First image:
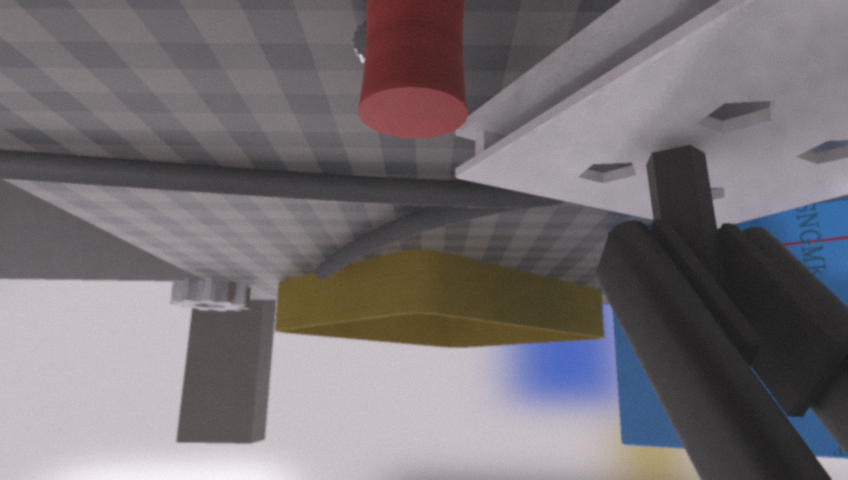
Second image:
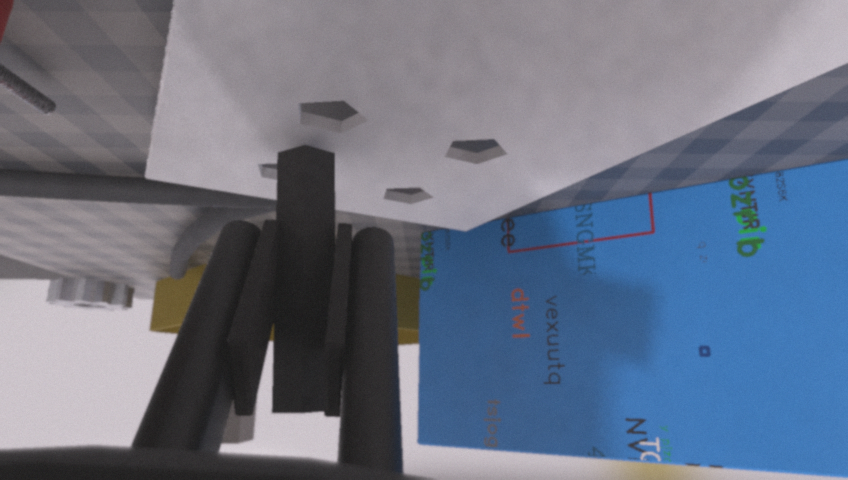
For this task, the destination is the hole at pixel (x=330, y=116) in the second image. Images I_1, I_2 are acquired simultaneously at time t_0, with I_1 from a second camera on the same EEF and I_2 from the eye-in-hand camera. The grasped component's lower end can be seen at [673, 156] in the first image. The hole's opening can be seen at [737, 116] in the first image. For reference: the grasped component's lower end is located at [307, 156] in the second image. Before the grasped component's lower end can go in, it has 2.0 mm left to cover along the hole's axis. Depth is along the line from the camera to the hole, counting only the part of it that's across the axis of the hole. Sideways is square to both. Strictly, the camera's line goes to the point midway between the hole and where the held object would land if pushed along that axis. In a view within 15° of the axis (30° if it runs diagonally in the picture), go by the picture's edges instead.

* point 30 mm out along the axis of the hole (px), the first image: [764, 312]
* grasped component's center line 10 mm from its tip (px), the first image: [682, 212]
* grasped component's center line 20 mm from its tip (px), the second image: [306, 272]
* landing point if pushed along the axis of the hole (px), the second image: [307, 145]
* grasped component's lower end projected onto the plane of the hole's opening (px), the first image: [672, 145]

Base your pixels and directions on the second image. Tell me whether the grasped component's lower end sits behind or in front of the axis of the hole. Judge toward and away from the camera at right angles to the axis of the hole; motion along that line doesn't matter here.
behind

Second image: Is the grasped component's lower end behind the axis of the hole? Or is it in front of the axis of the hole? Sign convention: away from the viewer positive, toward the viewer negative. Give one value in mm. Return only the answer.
11.5

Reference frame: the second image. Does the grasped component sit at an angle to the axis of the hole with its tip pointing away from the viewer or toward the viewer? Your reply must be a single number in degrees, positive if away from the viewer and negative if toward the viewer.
-0.8

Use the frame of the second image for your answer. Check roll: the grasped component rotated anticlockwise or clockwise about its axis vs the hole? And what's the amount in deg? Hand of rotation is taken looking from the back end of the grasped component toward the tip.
anticlockwise, 21.0°

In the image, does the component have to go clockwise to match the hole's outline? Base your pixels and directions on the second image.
Yes.

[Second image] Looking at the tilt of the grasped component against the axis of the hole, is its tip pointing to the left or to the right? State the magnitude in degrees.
left, 3.3°

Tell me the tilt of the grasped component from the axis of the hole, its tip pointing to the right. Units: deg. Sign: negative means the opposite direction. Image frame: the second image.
-3.3

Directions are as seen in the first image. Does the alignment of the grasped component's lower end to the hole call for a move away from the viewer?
no

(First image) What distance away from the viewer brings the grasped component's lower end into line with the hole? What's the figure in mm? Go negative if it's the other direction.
-6.9
